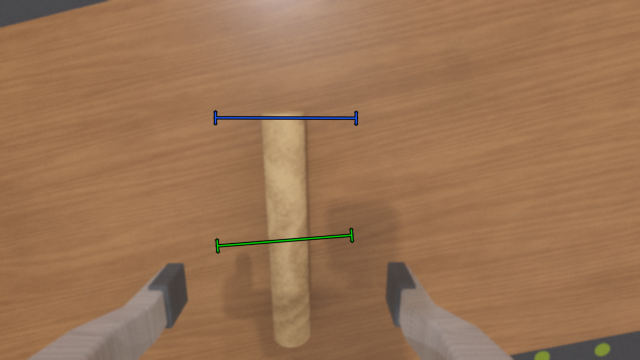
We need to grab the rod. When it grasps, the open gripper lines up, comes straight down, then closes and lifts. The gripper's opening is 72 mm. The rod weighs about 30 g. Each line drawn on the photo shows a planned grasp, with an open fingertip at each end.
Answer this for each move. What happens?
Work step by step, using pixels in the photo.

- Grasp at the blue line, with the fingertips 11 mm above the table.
Open fingertips: [215, 117] and [356, 118]
Way in: clear.
The fingers overlap it by 11 mm from their tips.
Width at the pads: 21 mm
Once gripped, the pads press on it about 5° from head-on.
Weight: about 30 g
Center of mass: [287, 233], 64 mm horizontally from the middle of where it's gripped
The pads can hold that.
Answer: It's held firmly, and lifts cleanly.
